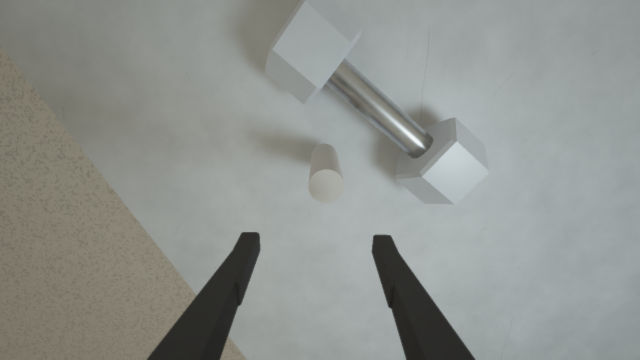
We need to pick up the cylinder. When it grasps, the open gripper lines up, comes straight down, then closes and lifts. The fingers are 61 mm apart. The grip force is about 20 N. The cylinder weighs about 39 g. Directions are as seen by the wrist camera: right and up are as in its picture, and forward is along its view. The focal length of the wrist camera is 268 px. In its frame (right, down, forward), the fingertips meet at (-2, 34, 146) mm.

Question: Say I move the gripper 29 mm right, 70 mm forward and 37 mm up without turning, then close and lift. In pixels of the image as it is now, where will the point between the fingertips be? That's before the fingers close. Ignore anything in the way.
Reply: (353, 176)

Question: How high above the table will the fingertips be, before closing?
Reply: 57 mm

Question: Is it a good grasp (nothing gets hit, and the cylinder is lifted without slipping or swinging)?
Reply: No.

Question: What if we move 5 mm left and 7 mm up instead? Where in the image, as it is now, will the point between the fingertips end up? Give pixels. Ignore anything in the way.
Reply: (307, 230)

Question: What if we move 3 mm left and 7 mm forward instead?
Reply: (310, 239)
